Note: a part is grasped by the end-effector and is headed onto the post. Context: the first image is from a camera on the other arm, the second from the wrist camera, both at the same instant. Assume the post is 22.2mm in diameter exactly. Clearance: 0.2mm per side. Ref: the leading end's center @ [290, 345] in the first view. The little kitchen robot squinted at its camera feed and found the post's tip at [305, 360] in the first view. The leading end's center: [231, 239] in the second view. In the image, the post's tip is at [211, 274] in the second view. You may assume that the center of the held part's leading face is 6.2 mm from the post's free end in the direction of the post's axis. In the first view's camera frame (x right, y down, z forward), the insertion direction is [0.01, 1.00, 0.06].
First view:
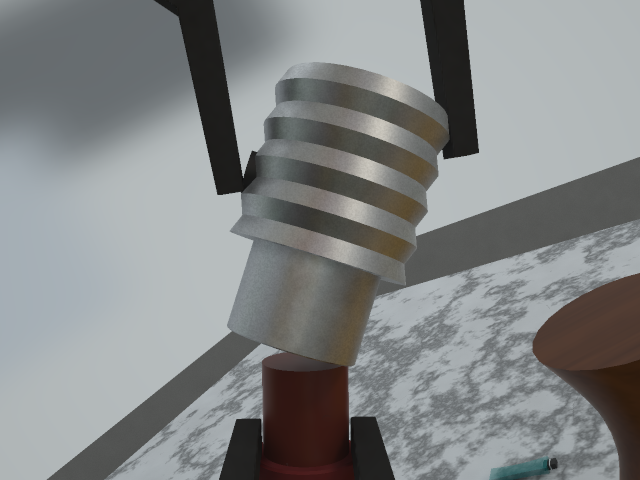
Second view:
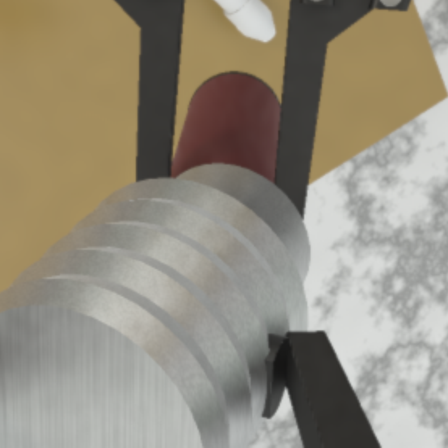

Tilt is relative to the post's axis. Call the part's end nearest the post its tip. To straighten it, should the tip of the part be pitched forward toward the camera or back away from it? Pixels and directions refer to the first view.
The tip should be pitched back away from the camera.

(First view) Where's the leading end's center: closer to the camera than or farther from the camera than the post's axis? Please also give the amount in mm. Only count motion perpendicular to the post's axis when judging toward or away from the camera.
Closer, 10.5 mm

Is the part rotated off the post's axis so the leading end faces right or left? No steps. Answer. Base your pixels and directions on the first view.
Left

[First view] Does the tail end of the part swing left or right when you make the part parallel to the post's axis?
Left

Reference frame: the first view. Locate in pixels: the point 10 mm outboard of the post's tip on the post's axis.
[304, 321]

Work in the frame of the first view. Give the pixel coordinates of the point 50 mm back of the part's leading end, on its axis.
[351, 148]

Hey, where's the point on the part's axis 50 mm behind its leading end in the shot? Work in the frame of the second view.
[114, 382]

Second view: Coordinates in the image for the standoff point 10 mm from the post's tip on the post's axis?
[208, 296]

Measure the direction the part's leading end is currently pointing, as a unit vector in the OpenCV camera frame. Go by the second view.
[0.42, -0.30, 0.86]

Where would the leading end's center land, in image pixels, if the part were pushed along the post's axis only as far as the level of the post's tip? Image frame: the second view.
[232, 227]

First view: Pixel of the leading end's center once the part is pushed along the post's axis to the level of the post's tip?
[291, 371]

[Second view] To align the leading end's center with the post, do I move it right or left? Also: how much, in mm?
Left, 2.9 mm

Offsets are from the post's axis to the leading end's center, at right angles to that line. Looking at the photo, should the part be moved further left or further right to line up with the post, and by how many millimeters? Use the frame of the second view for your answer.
Further left, 2.9 mm

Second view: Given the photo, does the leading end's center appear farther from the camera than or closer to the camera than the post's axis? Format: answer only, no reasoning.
Closer

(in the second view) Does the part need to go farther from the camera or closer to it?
Farther from the camera, by 10.7 mm.
